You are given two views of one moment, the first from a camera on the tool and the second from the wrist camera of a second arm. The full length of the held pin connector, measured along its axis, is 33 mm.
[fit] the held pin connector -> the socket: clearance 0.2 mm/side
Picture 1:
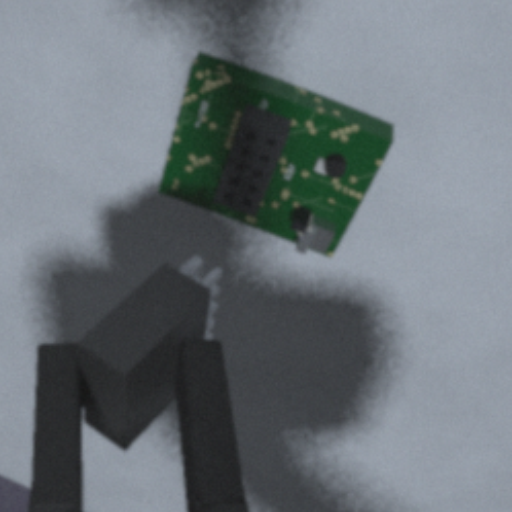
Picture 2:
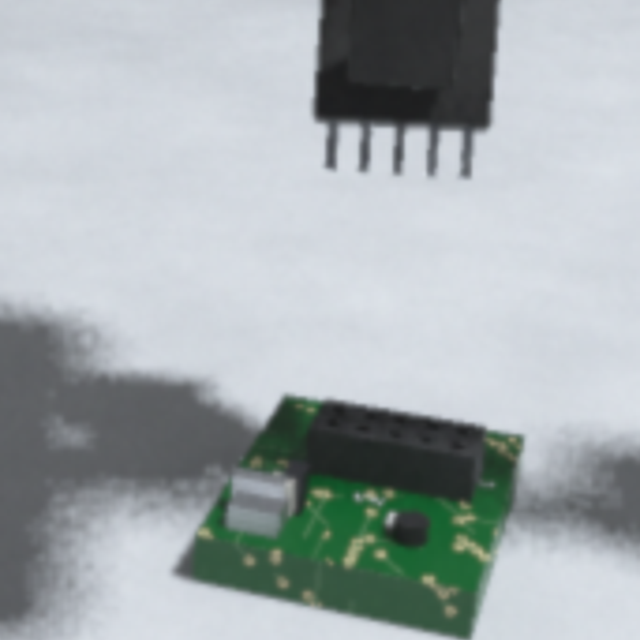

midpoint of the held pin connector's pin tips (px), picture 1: x=204, y=299
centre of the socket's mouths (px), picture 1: x=248, y=171
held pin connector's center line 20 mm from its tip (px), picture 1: x=146, y=357
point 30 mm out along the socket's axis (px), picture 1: x=222, y=248
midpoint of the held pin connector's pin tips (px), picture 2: x=397, y=174
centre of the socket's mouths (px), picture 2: x=397, y=426
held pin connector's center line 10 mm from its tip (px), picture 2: x=401, y=108
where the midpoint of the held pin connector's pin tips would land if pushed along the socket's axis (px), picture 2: x=375, y=422
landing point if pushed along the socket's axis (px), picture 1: x=244, y=182

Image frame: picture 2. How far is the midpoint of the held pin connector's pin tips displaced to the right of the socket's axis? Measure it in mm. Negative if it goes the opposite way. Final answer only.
-3.7

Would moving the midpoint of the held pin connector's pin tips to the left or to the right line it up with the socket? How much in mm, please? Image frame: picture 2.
3.7 mm right

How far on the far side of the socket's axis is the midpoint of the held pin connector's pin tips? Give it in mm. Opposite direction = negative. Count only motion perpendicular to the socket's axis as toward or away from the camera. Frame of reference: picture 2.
0.6

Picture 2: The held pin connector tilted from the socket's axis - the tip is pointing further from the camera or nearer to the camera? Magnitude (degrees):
20.8° nearer

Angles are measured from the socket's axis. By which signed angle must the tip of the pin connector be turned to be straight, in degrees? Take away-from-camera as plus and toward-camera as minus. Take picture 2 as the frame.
+20.8°

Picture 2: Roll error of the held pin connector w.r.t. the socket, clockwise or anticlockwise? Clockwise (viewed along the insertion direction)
anticlockwise

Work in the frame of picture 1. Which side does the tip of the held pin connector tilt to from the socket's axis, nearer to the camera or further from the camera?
nearer

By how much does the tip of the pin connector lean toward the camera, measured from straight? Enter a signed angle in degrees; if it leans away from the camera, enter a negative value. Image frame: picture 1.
4.0°
